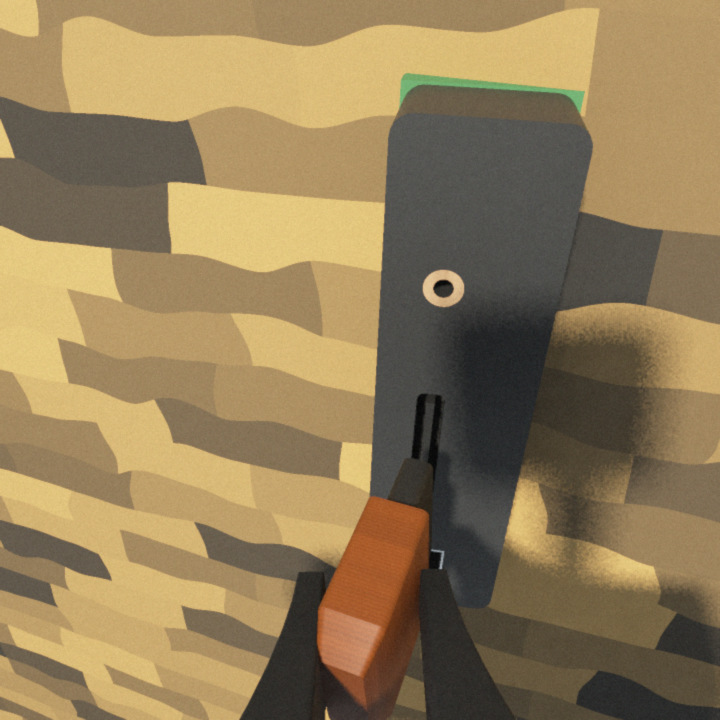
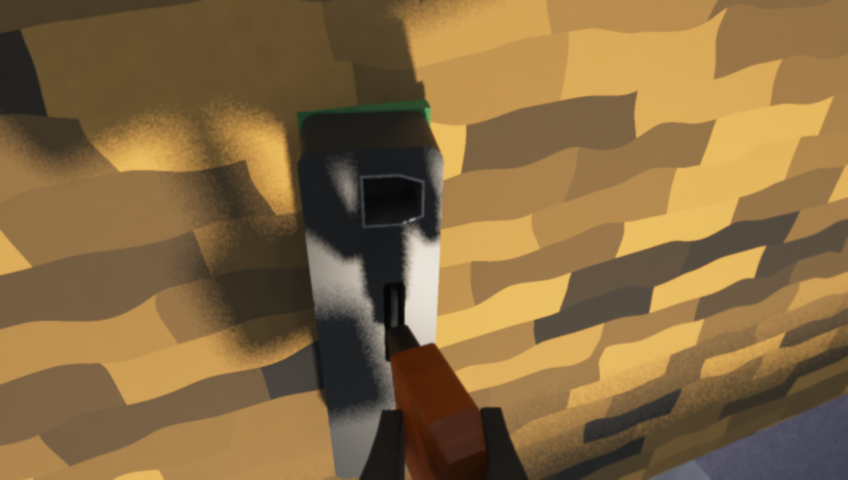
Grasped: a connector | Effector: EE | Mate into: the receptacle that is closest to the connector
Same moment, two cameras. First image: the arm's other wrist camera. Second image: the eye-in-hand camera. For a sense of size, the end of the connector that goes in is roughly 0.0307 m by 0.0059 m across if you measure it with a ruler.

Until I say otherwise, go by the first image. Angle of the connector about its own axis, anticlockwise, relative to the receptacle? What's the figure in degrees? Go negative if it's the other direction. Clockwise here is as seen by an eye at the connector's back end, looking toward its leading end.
+3
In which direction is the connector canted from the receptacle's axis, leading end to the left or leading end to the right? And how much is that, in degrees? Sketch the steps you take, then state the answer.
Leading end at [418, 507]
30 mm back along its center line: [367, 642]
If it were straight, that would be at [404, 638]
The difference has a component of 37.1 px to the left
At about 5.87 px/mm, that's 37.1 / 5.87 = 6.3 mm
Its back end leans asin(6.3 / 30) = 12° that way, so its leading end points to the right
=> right, 12°
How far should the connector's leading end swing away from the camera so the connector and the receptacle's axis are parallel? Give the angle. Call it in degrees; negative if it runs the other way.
+9
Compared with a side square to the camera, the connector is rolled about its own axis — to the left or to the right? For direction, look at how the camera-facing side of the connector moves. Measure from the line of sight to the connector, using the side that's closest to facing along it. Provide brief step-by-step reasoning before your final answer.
Across its leading end, its midline runs from [405, 504] to [432, 511]
Square to the camera, that would run from [405, 502] to [432, 513]
So it's rolled about 13° to the left
=> left
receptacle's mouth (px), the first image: [425, 448]
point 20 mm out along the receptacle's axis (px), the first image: [418, 512]
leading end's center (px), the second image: [402, 373]
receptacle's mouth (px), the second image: [394, 324]
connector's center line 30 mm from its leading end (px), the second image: [448, 459]
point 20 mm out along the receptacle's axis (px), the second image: [403, 377]
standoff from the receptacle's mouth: 18.7 mm
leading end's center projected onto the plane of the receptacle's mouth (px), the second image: [394, 324]
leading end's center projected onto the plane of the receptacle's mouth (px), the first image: [425, 448]
